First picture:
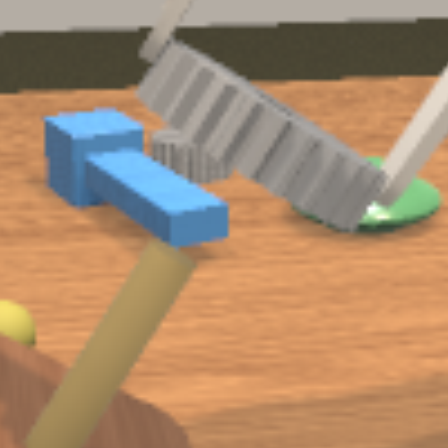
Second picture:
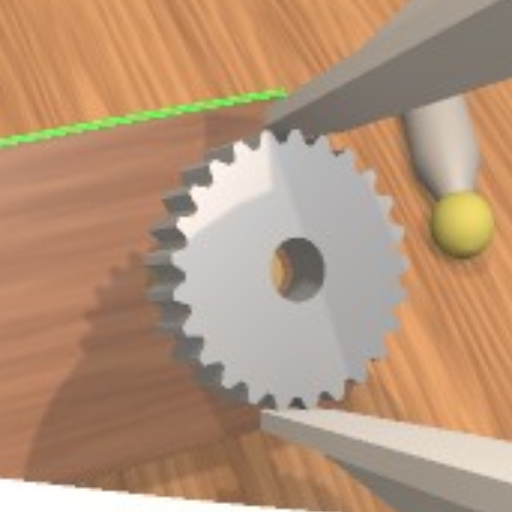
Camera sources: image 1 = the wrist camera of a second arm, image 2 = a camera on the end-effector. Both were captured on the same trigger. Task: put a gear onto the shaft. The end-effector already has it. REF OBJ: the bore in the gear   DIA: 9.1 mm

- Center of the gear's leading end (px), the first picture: (246, 160)
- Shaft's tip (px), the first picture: (174, 253)
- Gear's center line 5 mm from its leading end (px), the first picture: (263, 133)
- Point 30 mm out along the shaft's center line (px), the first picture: (272, 98)
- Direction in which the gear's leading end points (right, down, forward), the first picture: [-0.54, 0.84, 0.09]
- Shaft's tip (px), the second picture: (260, 272)
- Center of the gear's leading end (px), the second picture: (265, 271)
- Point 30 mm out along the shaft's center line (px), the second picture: (358, 266)
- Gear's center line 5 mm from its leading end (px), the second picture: (281, 270)
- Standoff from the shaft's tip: 20.3 mm
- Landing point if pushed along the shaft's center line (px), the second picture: (206, 275)
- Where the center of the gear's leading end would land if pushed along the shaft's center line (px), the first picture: (176, 270)

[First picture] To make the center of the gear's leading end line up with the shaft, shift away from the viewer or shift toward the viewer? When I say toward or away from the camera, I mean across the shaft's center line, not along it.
Away

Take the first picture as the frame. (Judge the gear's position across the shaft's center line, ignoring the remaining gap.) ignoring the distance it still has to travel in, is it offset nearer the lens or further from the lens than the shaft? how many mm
nearer the lens, 10.2 mm

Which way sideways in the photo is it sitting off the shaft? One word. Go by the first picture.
right

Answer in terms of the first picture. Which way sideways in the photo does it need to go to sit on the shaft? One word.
left

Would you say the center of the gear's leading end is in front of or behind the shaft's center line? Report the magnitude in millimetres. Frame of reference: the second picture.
In front, 10.3 mm
